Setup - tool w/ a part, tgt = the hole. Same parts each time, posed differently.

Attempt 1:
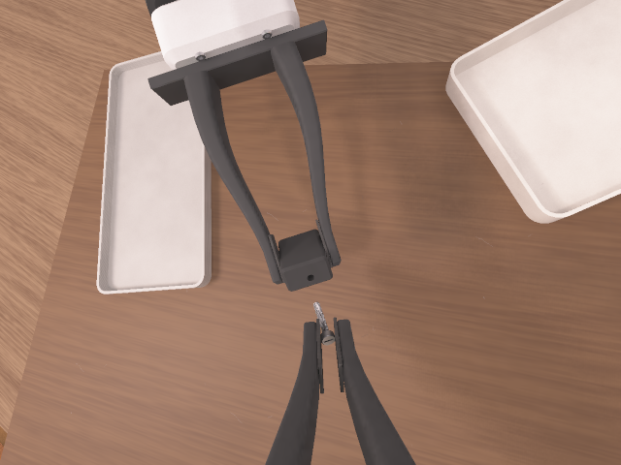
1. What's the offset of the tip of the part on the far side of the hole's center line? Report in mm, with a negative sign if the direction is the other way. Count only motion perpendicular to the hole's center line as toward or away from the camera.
1.3
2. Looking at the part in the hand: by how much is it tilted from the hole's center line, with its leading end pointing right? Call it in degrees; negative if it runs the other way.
-4
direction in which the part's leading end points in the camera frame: [-0.21, -0.49, 0.85]

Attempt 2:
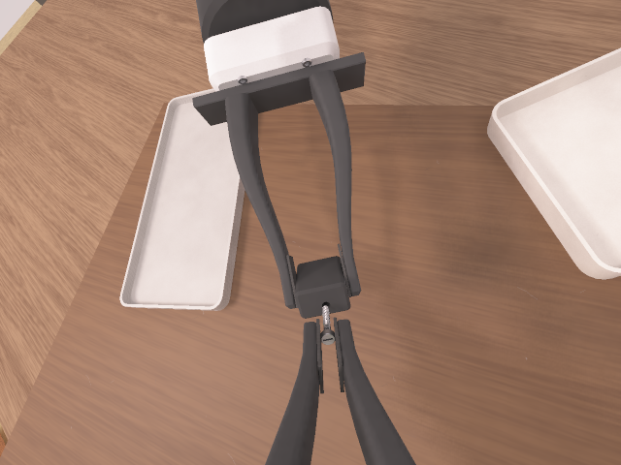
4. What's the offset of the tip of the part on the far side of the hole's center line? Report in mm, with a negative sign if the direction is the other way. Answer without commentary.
0.1
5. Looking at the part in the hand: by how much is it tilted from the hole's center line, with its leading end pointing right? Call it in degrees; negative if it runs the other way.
0
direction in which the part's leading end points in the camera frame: [0.00, -0.36, 0.93]

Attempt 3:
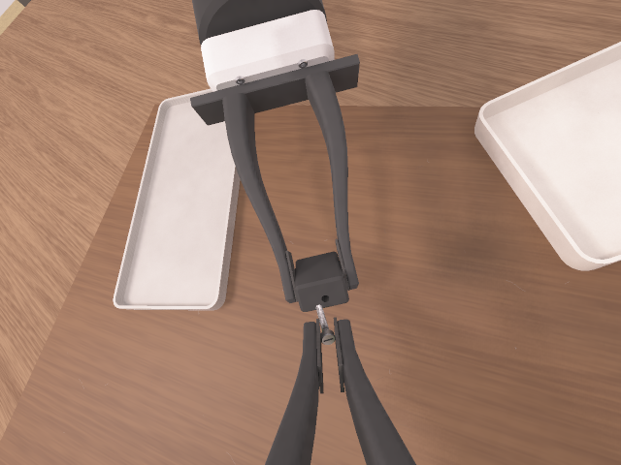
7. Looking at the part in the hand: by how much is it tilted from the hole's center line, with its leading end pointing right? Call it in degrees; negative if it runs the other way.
-6
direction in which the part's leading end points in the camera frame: [-0.15, -0.39, 0.91]

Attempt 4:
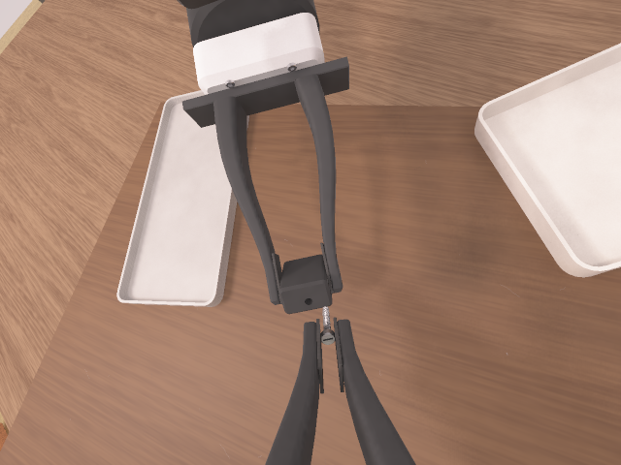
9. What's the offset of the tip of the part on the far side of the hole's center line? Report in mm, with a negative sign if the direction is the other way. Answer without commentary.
-1.2
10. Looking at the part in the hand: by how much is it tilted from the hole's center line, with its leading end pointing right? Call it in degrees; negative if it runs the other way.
0
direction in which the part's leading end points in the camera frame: [0.00, -0.34, 0.94]

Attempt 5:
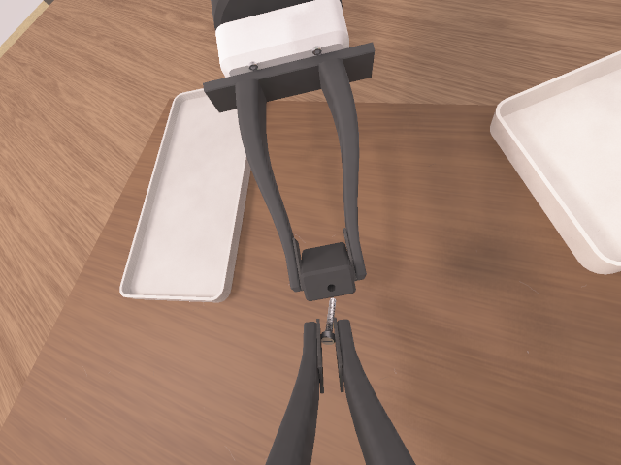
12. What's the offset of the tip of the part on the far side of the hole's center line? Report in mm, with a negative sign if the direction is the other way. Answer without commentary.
2.8
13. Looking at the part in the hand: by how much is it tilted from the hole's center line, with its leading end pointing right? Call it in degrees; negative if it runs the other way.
11
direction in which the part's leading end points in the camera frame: [0.16, -0.61, 0.78]

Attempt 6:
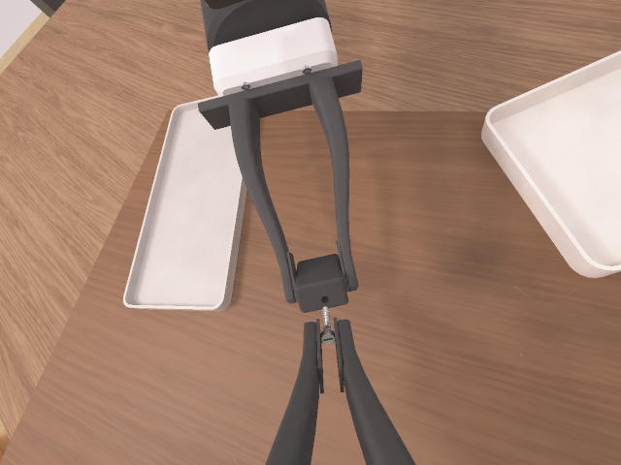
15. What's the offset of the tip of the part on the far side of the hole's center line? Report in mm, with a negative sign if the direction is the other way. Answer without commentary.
0.0
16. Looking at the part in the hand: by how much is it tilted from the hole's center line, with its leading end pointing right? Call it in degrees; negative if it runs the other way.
0
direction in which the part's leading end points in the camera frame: [0.00, -0.34, 0.94]

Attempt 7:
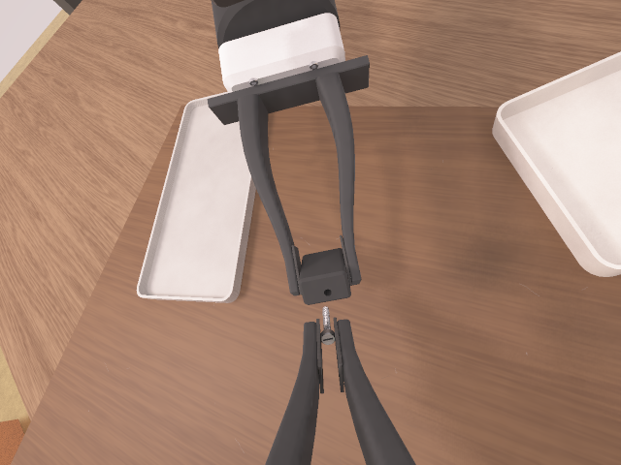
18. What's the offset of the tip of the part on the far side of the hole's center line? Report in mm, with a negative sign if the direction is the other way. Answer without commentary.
1.5
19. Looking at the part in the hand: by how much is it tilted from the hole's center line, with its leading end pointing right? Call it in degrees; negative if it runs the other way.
-2
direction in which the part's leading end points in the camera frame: [0.00, -0.34, 0.94]

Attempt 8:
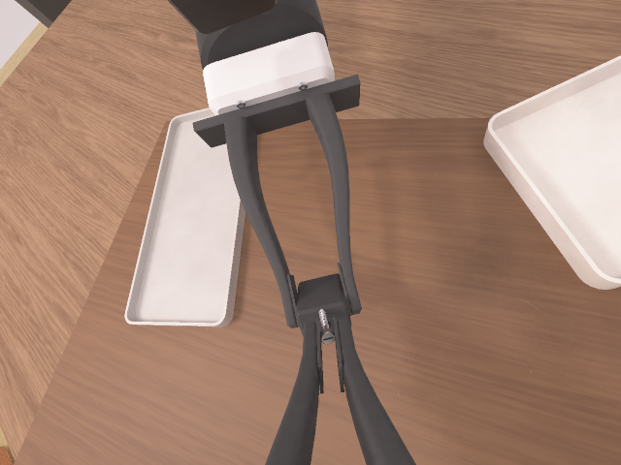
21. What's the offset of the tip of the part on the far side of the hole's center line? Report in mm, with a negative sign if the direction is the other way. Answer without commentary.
-7.3
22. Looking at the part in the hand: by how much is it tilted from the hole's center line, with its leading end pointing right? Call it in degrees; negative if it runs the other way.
-5
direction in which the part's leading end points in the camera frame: [-0.08, -0.25, 0.96]
